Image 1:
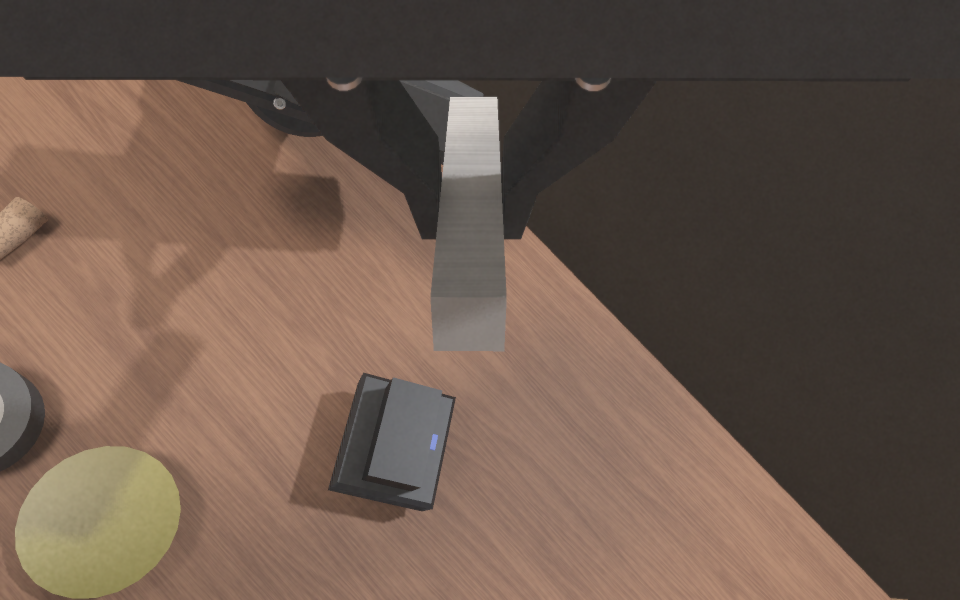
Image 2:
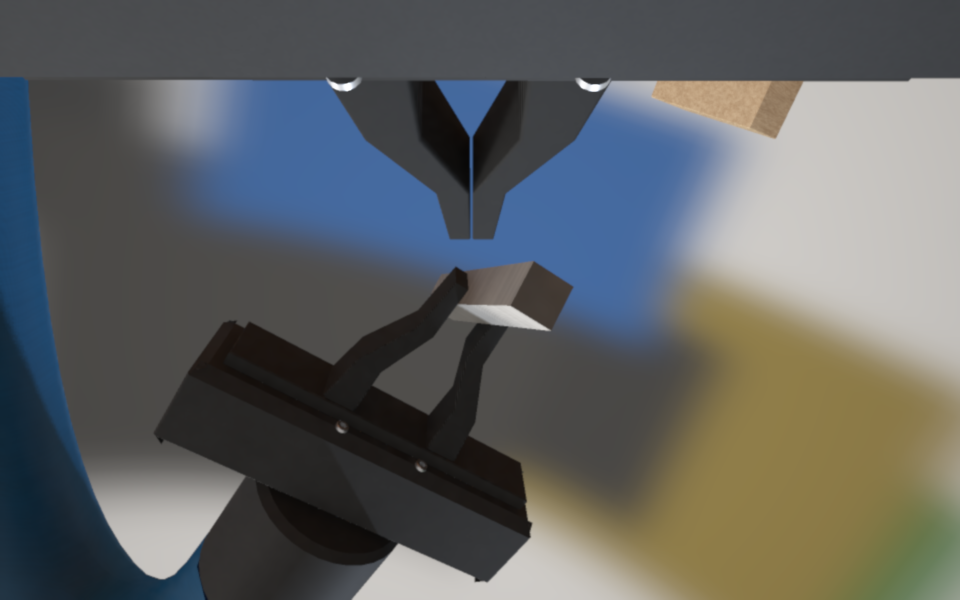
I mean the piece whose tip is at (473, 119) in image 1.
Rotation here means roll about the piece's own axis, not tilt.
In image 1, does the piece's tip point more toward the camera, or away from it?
away
